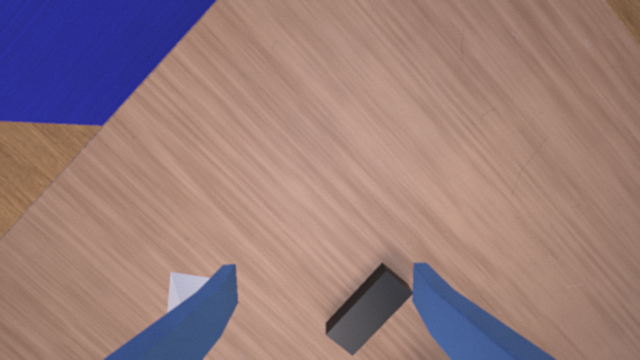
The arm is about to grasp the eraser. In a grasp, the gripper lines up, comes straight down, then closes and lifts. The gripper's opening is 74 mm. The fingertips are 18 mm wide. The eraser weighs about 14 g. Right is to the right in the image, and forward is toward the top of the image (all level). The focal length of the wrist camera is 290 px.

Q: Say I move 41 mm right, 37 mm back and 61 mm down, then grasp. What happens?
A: It's held firmly, and lifts cleanly.

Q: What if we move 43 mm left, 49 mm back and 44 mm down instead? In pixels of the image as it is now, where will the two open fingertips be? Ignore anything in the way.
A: (189, 324) and (313, 323)
